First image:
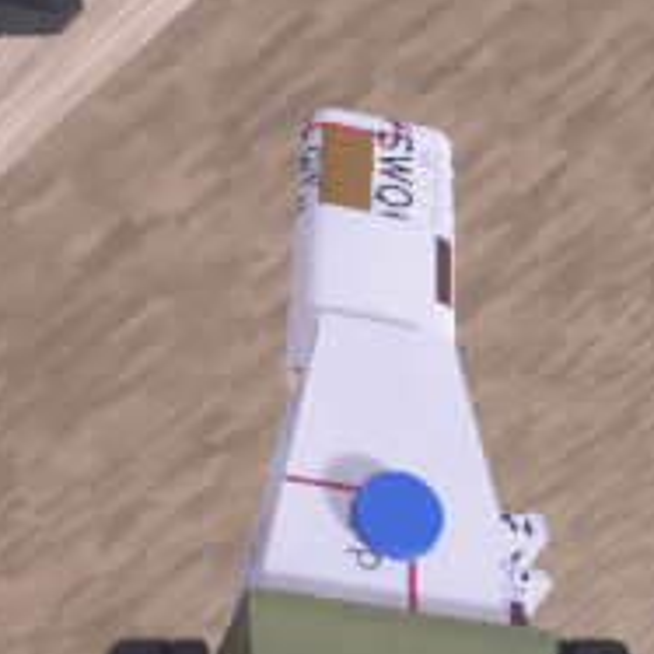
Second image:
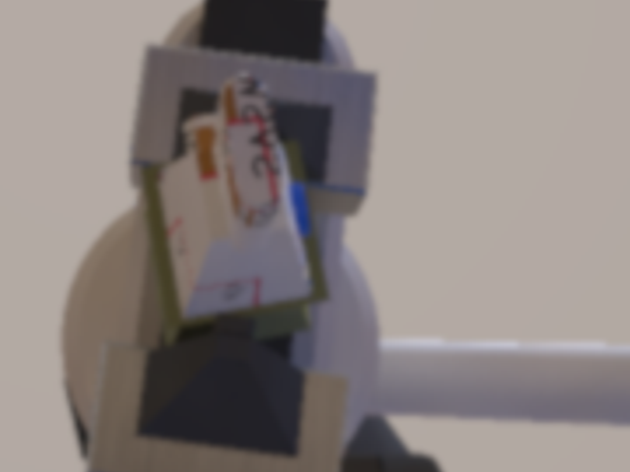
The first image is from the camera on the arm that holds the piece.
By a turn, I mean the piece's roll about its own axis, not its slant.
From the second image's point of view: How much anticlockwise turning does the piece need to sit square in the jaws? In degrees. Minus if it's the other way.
-17
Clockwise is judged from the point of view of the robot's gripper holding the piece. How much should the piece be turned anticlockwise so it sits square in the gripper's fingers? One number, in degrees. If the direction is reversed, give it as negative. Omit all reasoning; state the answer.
+17
